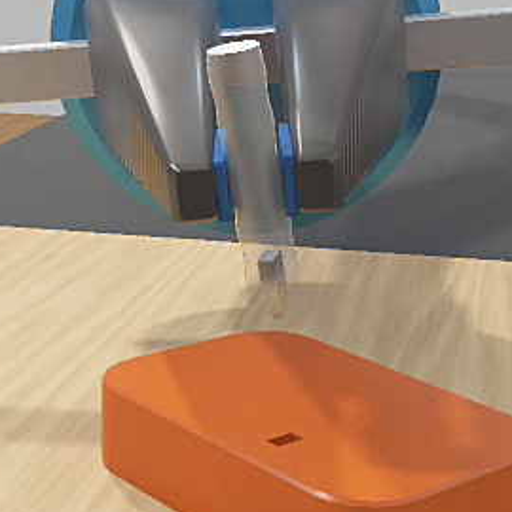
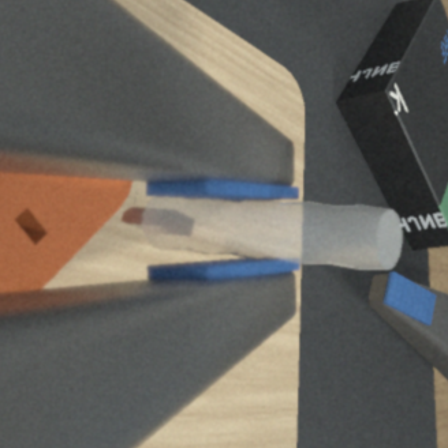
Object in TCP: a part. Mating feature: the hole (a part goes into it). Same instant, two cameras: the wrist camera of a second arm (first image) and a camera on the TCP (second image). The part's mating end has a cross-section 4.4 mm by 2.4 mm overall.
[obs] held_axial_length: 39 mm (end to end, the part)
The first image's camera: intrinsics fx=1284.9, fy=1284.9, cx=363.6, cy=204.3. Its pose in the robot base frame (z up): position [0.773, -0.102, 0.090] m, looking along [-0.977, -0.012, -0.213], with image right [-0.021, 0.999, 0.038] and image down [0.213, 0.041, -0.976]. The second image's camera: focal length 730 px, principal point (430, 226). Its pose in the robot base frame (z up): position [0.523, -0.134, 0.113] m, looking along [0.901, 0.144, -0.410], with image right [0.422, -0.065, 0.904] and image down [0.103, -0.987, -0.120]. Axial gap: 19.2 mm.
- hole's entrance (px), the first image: (285, 439)
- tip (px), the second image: (127, 218)
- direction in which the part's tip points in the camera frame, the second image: [-0.94, -0.07, 0.34]
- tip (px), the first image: (279, 315)
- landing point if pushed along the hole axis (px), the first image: (276, 440)
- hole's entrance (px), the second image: (31, 226)
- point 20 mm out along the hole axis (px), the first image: (288, 309)
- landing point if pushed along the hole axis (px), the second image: (33, 234)
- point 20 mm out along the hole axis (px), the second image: (130, 209)
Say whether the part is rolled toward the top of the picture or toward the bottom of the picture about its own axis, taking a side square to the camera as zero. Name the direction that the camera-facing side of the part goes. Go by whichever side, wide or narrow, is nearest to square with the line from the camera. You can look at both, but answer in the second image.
up
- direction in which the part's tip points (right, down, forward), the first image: [0.14, 0.94, 0.30]
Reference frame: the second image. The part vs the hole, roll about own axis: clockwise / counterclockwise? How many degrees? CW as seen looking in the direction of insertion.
35° counterclockwise
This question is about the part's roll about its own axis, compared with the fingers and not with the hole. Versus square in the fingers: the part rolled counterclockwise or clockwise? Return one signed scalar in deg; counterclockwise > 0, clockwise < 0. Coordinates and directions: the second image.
-17
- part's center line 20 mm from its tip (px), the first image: (256, 184)
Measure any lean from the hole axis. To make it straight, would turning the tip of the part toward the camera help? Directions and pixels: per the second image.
No
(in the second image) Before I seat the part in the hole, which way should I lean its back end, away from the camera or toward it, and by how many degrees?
Toward the camera, by 3 degrees.
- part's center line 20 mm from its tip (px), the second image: (250, 228)
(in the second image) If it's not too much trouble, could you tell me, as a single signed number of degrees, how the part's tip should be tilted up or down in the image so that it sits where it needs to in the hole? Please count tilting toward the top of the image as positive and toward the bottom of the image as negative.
-11°
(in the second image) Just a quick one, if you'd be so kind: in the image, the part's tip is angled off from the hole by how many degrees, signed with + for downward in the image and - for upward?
-11°
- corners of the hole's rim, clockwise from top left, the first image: (265, 440), (291, 432), (304, 438), (278, 446)
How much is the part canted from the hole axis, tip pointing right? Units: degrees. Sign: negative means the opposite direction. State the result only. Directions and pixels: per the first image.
10
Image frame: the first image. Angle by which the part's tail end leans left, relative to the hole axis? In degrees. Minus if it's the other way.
10
